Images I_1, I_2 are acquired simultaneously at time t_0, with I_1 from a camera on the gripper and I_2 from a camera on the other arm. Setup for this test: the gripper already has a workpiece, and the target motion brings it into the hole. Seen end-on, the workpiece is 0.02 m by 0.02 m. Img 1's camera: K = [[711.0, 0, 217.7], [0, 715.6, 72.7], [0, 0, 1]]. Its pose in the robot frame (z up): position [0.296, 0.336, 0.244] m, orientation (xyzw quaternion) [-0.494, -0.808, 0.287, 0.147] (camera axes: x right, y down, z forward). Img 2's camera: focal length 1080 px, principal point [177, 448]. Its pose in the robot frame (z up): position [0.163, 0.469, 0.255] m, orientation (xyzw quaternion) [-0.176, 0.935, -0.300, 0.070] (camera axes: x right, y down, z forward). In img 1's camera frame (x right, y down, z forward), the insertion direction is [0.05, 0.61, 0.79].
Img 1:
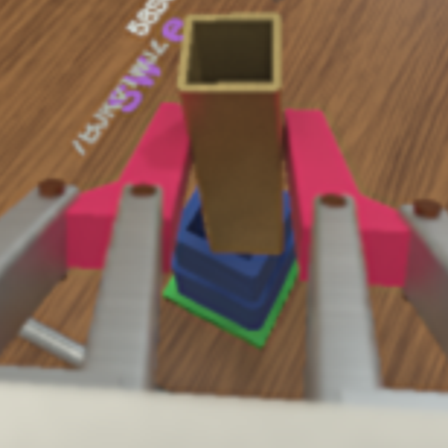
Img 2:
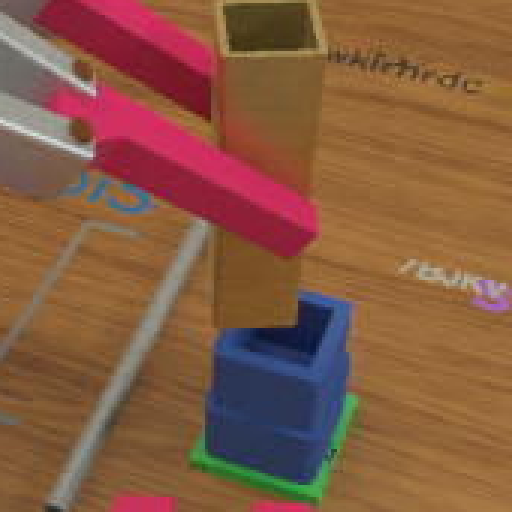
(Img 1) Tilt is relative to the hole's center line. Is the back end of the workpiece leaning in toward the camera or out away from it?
away
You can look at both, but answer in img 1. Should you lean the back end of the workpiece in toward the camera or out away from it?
toward
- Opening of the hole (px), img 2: [282, 327]
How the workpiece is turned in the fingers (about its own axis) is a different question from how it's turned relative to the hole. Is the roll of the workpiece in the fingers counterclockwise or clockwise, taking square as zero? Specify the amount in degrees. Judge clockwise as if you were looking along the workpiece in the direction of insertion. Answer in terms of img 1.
0 degrees
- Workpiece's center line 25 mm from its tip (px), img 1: [242, 172]
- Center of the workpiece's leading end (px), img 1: [247, 219]
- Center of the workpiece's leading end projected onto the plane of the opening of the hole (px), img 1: [248, 244]
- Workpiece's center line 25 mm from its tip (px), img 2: [256, 217]
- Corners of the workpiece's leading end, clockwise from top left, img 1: [213, 187], [283, 188], [283, 254], [209, 253]
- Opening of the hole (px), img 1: [233, 215]
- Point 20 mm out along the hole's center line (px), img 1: [231, 183]
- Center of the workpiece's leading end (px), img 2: [250, 298]
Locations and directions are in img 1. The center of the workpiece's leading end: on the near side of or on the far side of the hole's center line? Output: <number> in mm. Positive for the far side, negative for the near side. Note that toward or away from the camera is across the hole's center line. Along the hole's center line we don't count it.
-9.6
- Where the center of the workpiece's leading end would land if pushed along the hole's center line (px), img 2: [248, 343]
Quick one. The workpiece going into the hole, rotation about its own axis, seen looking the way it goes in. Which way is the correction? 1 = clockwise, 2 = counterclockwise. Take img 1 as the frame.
1
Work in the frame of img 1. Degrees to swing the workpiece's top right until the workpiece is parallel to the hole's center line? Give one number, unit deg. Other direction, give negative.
2
